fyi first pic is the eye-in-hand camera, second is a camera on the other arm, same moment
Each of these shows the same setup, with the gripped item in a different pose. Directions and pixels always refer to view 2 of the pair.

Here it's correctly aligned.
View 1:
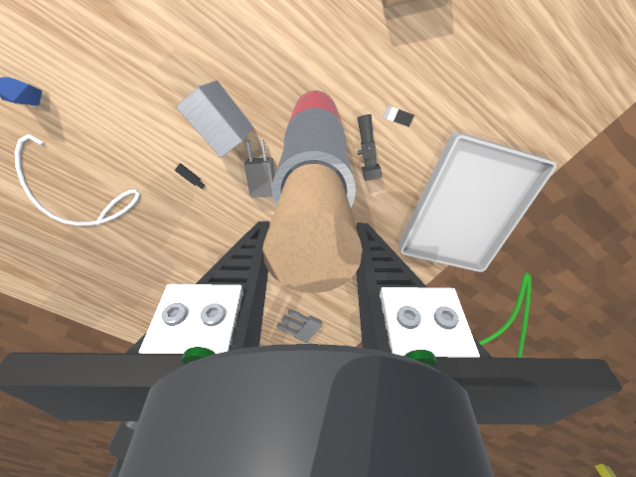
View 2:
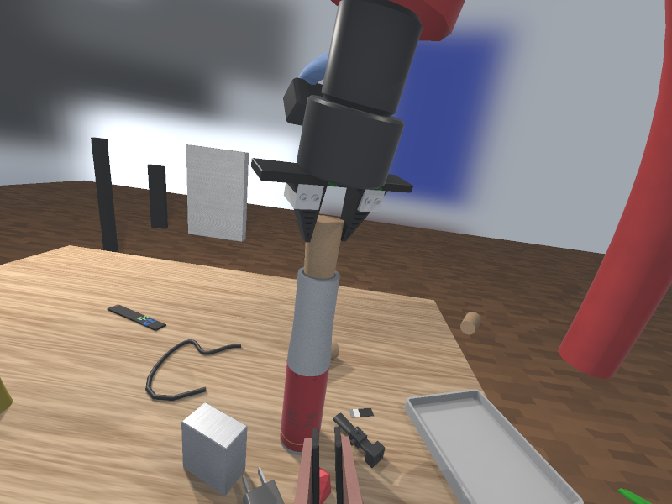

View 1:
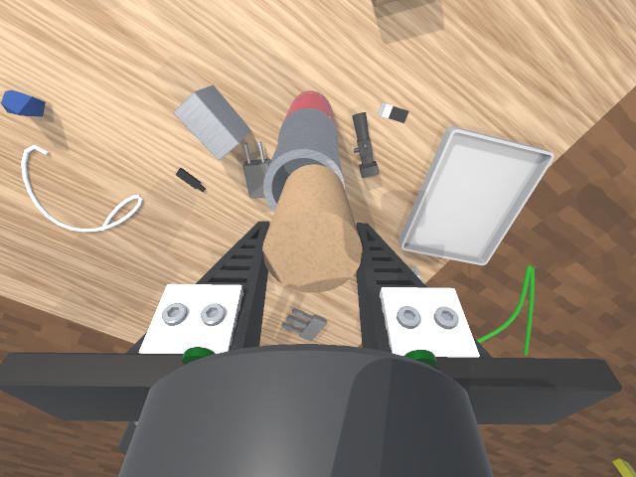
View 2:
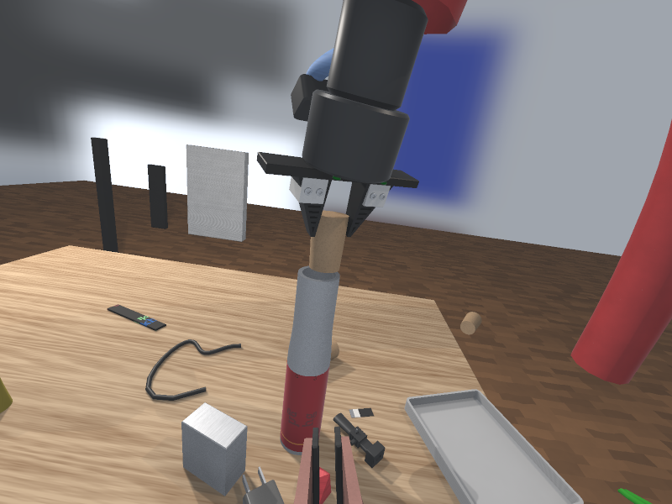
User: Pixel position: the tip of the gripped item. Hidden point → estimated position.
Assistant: (324, 267)

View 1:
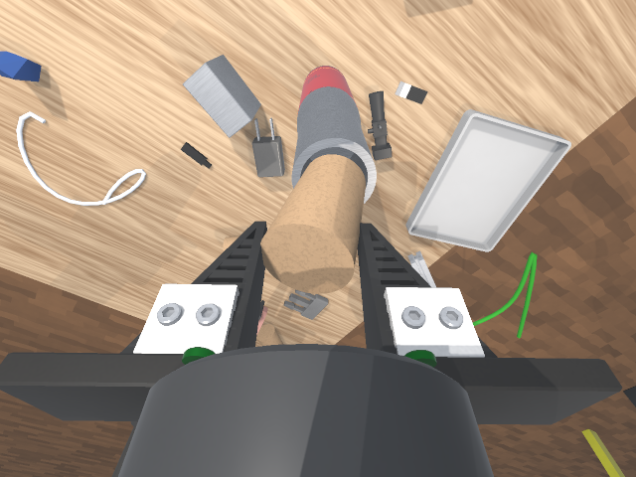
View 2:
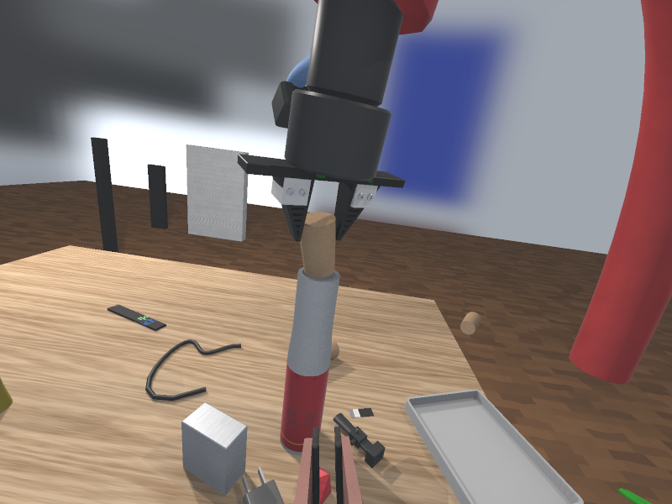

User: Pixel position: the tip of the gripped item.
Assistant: (319, 269)

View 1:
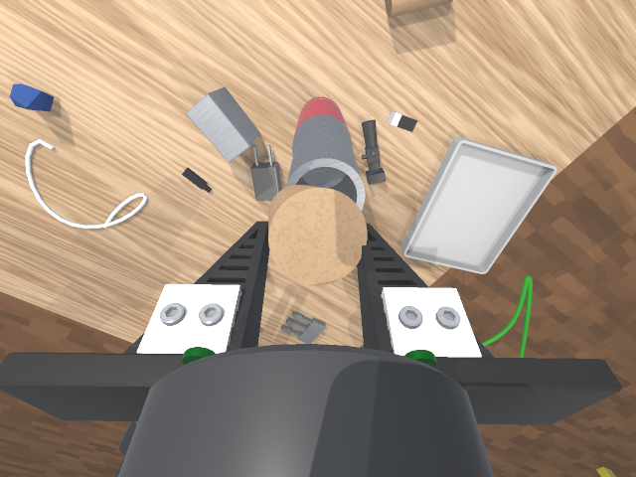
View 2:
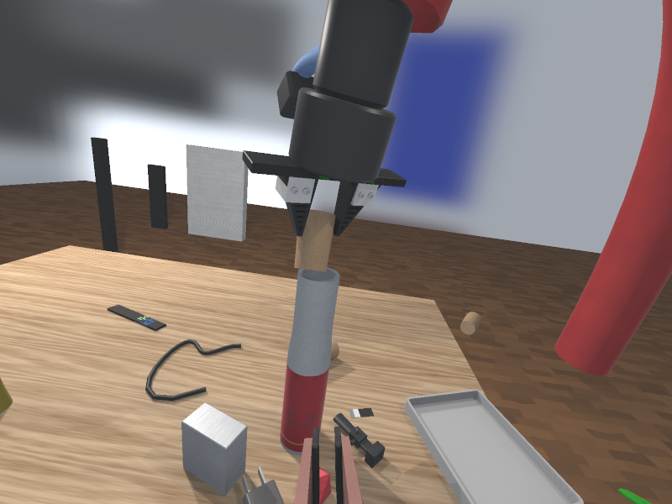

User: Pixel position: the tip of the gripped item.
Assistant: (310, 269)

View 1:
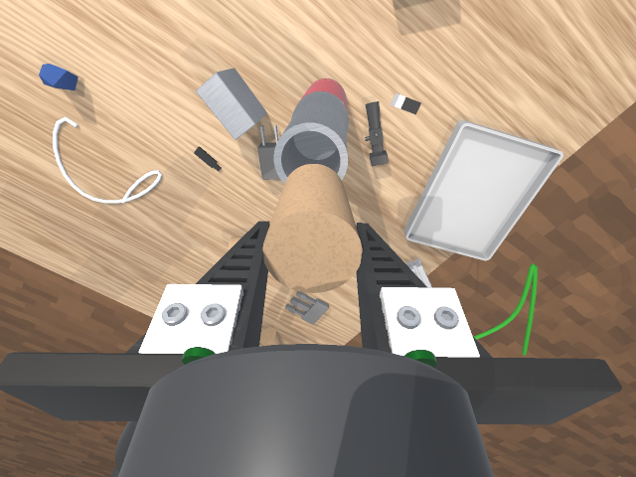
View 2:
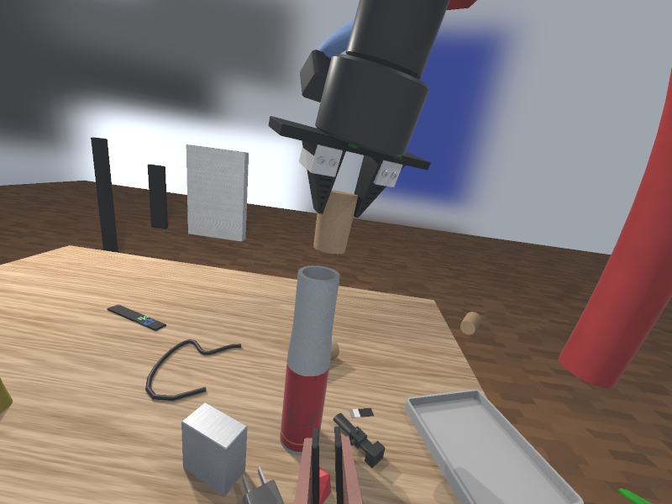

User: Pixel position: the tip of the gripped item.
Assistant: (329, 248)
